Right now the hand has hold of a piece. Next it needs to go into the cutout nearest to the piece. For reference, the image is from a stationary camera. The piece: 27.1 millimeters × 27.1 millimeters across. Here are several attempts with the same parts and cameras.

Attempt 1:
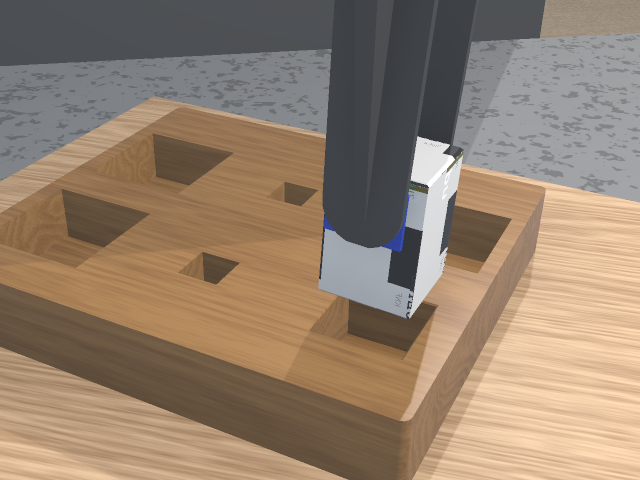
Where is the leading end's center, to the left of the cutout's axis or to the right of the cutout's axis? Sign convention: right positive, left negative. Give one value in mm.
1.6

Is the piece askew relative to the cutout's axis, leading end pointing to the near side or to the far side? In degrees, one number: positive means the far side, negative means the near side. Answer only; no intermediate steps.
-1
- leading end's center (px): (381, 282)
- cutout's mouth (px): (374, 317)
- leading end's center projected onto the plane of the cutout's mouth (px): (380, 305)

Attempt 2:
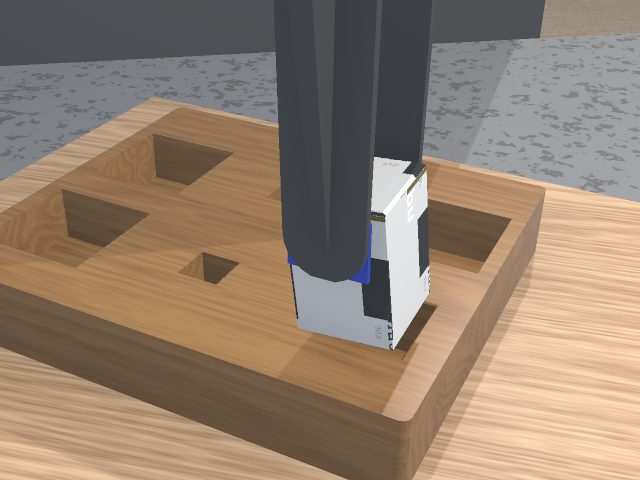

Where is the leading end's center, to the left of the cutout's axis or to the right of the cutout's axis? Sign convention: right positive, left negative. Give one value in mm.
-2.5

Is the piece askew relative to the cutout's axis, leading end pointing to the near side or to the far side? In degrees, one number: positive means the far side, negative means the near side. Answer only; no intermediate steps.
1
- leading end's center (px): (365, 312)
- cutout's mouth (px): (374, 317)
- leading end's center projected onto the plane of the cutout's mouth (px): (364, 334)

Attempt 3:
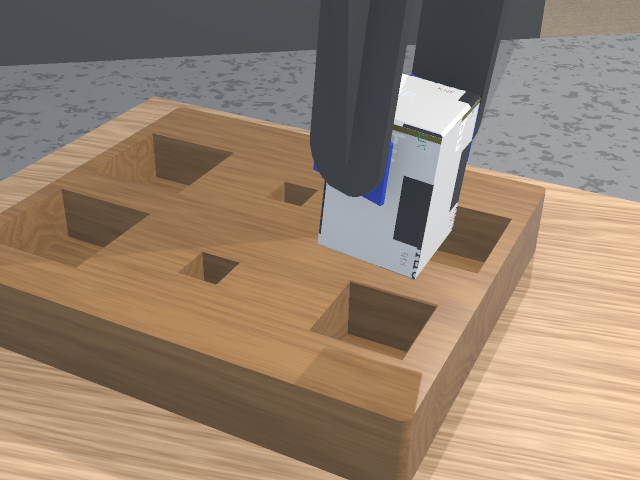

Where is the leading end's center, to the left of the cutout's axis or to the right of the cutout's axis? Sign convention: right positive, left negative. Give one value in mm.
1.9

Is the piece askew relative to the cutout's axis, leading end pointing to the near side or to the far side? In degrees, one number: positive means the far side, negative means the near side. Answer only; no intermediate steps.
3
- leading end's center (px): (386, 238)
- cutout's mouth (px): (374, 317)
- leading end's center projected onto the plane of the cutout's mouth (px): (380, 322)

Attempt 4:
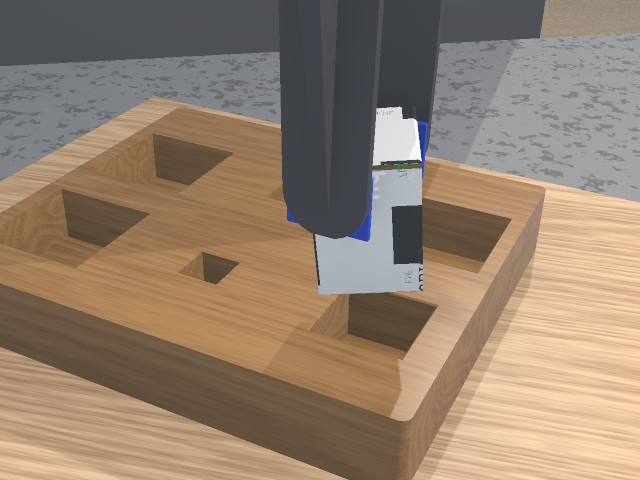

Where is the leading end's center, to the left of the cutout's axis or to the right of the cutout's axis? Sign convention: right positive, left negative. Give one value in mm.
-1.9

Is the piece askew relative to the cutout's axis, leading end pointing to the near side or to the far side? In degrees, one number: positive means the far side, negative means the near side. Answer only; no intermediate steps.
6
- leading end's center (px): (370, 262)
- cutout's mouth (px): (374, 317)
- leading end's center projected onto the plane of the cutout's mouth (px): (367, 314)

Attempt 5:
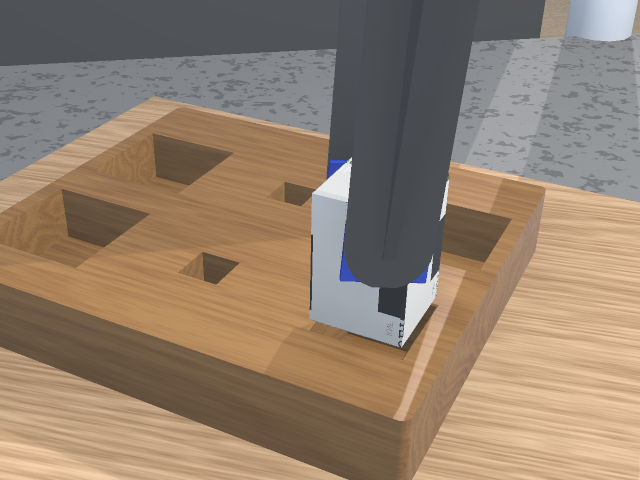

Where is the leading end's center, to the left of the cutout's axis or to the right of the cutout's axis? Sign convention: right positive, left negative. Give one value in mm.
-0.1

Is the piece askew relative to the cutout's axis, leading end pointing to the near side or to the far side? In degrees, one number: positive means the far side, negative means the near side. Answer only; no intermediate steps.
0
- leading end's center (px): (374, 309)
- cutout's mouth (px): (374, 317)
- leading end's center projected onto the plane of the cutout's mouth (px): (373, 317)

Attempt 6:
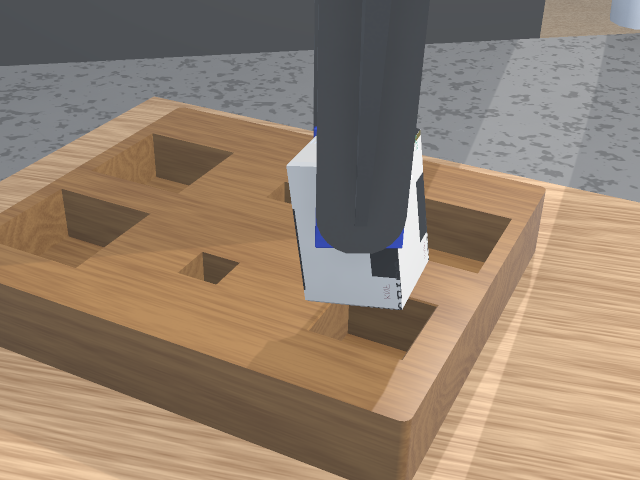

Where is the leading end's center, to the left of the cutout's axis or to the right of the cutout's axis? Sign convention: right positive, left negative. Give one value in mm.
-2.1

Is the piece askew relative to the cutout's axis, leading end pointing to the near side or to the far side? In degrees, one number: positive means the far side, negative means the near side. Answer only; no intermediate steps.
-4
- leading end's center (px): (368, 281)
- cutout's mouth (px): (374, 317)
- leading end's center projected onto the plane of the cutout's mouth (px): (366, 316)

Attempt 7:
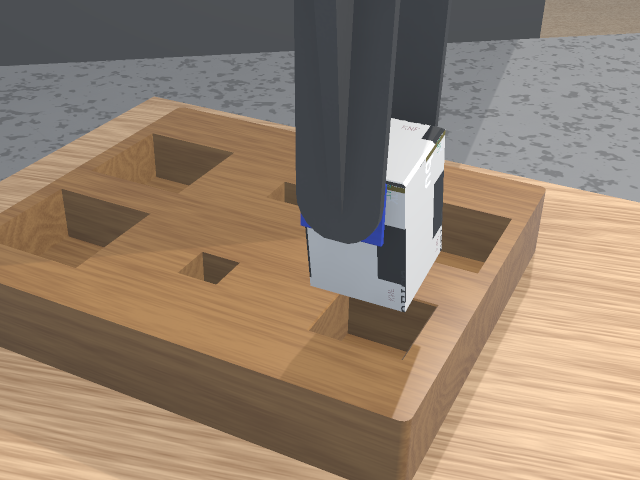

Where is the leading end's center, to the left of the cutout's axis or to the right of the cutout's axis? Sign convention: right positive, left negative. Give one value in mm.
0.0

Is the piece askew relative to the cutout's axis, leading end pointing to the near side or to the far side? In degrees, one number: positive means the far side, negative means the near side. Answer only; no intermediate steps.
8
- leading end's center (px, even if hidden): (377, 269)
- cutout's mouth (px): (374, 317)
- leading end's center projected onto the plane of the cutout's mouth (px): (374, 317)

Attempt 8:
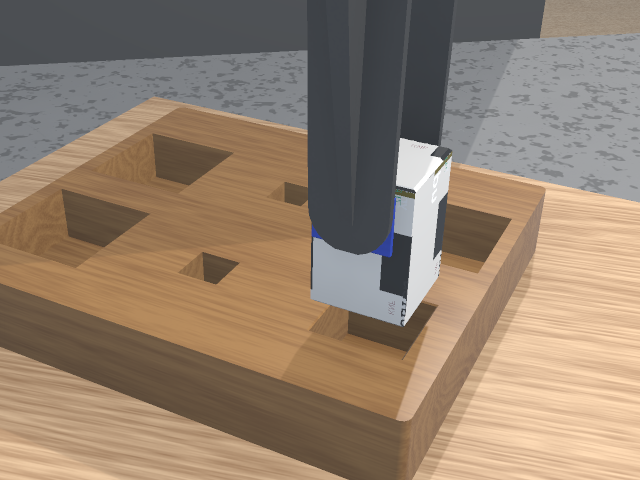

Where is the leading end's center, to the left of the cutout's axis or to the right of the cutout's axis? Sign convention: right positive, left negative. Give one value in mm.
0.0

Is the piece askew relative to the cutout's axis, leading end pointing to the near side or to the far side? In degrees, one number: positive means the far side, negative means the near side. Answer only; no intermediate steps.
0
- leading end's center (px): (375, 289)
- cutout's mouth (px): (374, 317)
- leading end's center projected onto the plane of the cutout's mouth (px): (374, 317)
